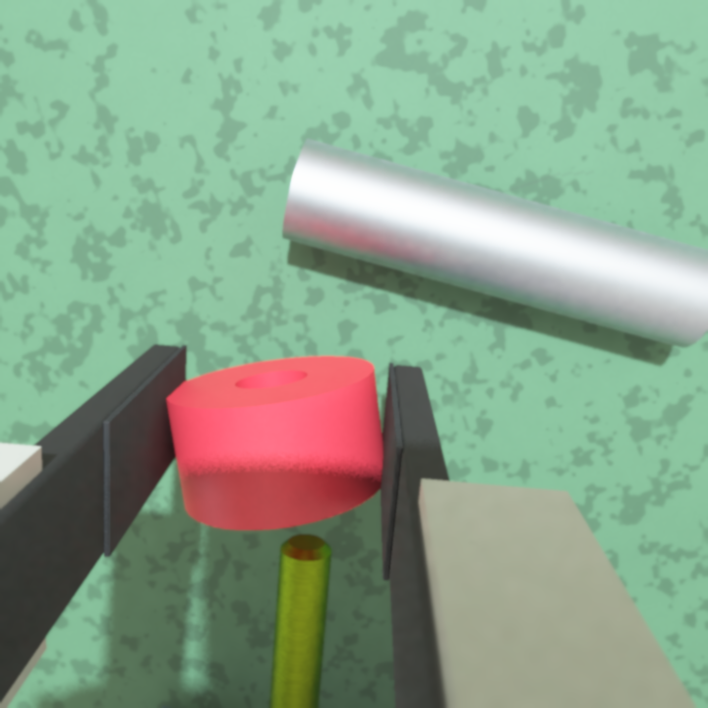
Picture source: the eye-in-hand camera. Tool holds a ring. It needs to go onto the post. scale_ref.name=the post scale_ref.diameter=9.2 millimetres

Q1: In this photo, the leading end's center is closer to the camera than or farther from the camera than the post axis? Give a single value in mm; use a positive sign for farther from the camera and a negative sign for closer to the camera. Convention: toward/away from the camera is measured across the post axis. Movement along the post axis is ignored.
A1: 0
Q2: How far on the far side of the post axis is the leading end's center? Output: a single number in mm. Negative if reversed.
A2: 0
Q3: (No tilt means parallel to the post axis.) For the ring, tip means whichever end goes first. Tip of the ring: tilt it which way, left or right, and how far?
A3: 12° to the left
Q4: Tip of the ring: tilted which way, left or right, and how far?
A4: 12° to the right
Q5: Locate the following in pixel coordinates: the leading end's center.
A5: (286, 487)
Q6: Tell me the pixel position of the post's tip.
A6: (306, 541)
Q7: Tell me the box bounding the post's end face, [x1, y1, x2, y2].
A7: [288, 533, 325, 550]
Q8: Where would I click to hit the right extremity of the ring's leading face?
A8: (386, 474)
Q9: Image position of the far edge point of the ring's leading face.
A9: (290, 455)
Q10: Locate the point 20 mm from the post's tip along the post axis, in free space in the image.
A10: (315, 432)
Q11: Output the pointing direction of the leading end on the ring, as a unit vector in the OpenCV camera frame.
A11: [0.12, 0.97, 0.19]
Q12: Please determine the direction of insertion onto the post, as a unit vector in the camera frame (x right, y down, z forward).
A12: [-0.08, 0.98, 0.19]
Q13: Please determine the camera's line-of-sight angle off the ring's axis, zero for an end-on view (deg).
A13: 70°
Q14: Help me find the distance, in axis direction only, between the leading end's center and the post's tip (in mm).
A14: 10 mm
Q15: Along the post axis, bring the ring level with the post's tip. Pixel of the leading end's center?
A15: (283, 540)
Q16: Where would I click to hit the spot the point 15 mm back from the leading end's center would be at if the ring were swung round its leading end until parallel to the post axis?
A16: (292, 403)
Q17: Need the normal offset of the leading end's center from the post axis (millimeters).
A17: 4 mm
